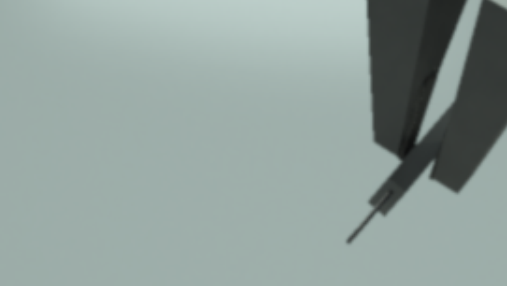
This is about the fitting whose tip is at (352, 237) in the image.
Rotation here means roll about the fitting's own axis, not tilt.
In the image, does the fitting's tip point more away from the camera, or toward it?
Toward

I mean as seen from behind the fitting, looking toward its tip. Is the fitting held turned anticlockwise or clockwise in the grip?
Anticlockwise

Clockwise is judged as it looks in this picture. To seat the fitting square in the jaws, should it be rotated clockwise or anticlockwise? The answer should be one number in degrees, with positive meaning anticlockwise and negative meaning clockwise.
14

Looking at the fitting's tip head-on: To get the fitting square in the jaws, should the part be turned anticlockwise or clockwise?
Anticlockwise
